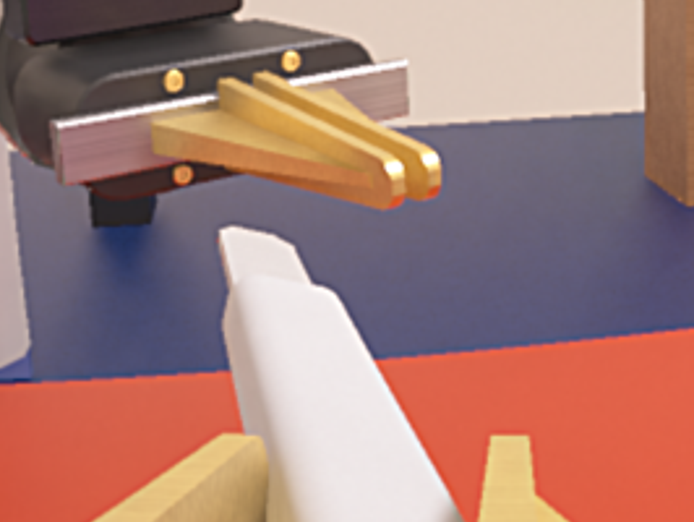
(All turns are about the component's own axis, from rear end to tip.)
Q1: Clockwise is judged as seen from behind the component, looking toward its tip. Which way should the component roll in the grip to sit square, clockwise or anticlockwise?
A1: Anticlockwise
